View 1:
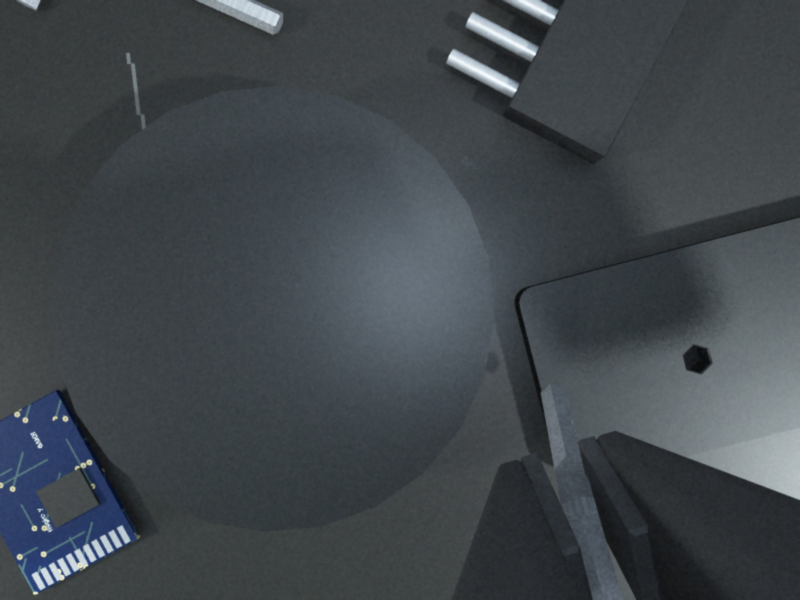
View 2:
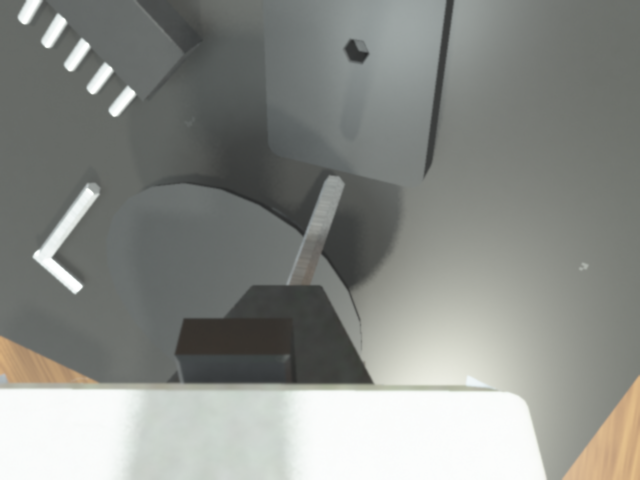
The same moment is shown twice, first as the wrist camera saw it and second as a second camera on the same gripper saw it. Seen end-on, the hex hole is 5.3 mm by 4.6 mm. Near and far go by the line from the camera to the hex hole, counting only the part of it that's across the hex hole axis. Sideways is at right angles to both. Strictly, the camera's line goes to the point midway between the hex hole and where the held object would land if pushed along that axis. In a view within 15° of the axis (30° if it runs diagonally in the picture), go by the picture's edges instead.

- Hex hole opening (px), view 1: (697, 359)
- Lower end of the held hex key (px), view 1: (553, 395)
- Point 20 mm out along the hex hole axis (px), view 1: (744, 371)
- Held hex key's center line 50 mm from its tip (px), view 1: (584, 529)
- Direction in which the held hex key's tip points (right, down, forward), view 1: [0.13, -0.19, 0.97]
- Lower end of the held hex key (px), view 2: (334, 182)
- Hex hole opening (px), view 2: (356, 51)
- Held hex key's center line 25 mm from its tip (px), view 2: (306, 262)
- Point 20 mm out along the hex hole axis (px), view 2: (318, 92)
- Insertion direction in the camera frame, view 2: [0.39, -0.58, 0.72]
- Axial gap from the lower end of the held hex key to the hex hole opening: 6.4 mm
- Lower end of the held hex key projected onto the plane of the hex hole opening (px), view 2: (345, 168)
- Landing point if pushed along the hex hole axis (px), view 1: (547, 390)
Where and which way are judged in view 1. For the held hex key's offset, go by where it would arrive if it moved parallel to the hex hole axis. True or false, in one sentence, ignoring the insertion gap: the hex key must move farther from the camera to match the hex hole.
True, it must move farther from the camera.
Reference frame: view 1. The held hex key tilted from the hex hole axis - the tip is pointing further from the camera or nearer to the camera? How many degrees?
Further, 2°
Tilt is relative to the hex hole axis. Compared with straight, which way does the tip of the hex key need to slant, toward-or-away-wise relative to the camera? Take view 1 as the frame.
Toward the camera
